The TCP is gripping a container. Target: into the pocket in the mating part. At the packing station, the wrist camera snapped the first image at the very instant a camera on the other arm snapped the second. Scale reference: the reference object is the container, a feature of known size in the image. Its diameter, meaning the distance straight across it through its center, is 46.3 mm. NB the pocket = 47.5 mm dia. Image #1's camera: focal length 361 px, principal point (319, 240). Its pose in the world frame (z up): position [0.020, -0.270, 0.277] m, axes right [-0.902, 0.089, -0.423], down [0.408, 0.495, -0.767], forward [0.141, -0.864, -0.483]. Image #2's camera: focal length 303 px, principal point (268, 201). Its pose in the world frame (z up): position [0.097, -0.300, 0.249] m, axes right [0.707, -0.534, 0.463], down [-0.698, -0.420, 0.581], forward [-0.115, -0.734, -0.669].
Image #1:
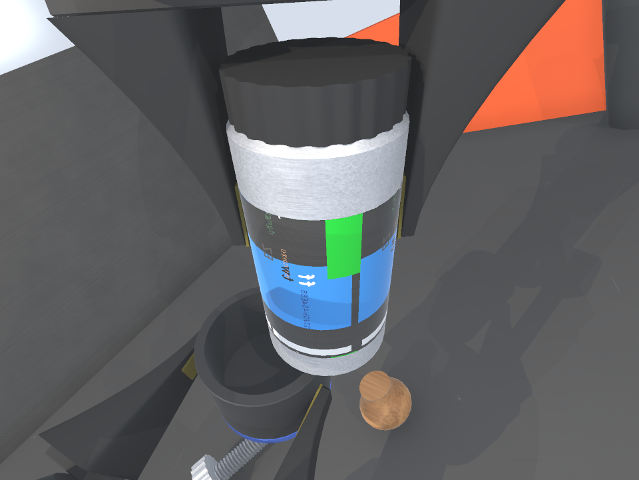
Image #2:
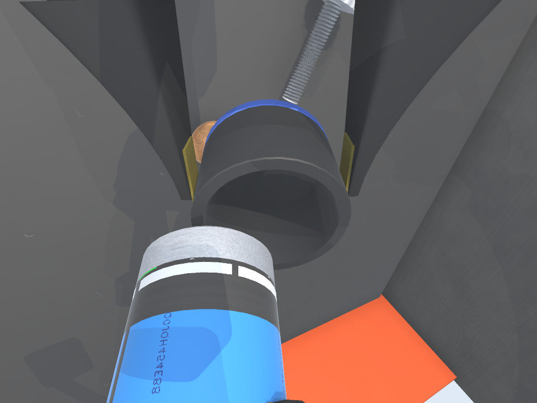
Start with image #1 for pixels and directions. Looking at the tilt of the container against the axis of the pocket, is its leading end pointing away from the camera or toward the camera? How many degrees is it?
toward, 4°
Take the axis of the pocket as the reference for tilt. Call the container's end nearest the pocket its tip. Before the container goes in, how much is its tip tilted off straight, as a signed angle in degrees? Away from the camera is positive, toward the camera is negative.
-4°
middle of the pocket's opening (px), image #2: (271, 224)
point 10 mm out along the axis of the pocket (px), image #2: (273, 246)
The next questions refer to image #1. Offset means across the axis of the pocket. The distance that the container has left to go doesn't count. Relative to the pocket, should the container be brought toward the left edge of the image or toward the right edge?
It should be brought toward the left edge.
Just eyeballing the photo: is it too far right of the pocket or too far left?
It's too far right.
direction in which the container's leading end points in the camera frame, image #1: [0.04, 0.77, 0.64]
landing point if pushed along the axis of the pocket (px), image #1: (327, 331)
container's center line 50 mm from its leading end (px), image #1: (322, 229)
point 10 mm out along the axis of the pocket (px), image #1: (258, 324)
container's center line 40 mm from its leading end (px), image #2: (201, 384)
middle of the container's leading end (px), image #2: (209, 262)
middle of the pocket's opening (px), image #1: (261, 337)
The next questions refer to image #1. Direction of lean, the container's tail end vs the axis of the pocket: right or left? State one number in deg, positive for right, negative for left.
1
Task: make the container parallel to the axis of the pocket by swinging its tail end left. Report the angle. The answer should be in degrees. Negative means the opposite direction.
1
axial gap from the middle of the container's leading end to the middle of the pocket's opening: 4 mm
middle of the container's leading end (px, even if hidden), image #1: (327, 326)
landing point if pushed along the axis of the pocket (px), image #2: (211, 252)
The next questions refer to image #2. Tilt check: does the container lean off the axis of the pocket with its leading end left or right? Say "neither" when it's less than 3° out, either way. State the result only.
neither
